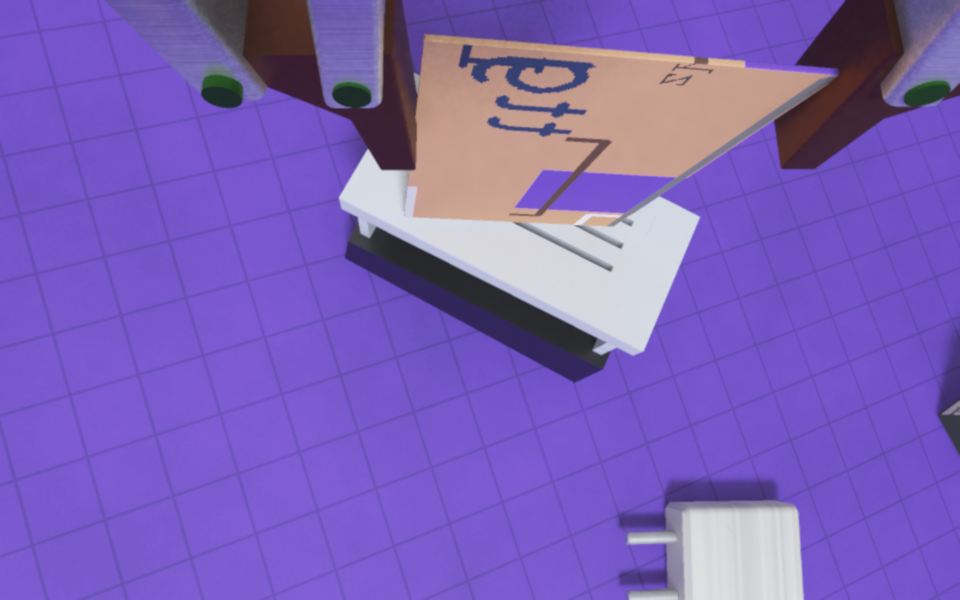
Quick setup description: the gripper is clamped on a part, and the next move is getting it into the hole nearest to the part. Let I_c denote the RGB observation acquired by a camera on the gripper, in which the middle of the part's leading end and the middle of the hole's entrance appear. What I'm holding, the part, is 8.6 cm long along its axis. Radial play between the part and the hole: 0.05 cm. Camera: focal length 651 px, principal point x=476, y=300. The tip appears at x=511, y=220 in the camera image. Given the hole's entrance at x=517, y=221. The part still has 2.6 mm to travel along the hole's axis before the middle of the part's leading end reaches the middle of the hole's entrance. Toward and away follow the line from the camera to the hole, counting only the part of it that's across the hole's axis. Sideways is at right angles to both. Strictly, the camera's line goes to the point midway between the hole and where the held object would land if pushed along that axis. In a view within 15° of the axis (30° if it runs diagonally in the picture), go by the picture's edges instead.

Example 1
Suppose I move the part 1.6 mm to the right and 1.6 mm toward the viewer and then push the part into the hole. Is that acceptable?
No. That move goes the wrong way. Tilt the part's back end 4 deg to the left and 5 deg away from the viewer, pivoting on its tip. Twist it 26 deg clockwise, as seen from its back end. Shift the part 1.6 mm to the right and 1.6 mm away from the viewer. Then push it straight in.
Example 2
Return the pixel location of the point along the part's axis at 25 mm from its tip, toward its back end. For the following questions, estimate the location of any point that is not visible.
x=532, y=192
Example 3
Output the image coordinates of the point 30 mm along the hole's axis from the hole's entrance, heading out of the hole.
x=541, y=173
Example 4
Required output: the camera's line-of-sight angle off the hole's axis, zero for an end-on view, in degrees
22 deg
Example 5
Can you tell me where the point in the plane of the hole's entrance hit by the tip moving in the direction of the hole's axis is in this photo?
x=509, y=224
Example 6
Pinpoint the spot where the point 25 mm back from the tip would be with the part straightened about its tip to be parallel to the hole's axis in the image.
x=529, y=181
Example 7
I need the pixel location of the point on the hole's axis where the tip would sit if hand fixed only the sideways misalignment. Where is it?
x=519, y=217
